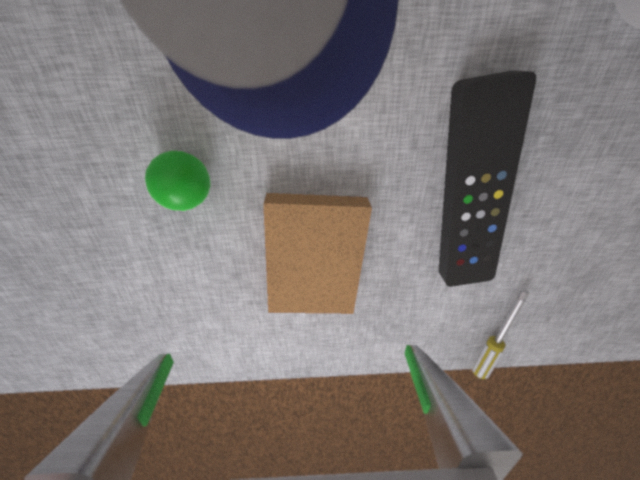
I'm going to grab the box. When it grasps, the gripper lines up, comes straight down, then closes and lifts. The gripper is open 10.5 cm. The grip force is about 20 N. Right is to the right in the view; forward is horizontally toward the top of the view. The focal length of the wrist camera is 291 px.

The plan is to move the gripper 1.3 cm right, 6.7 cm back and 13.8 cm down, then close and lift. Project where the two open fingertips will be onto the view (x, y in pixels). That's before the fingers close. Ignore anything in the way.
(259, 276) and (367, 273)

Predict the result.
It's held firmly, and lifts cleanly.

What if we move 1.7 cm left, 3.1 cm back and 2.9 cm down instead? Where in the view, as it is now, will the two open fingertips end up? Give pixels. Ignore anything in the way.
(176, 348) and (354, 342)

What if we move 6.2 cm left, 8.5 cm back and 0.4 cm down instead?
(110, 443) and (283, 435)
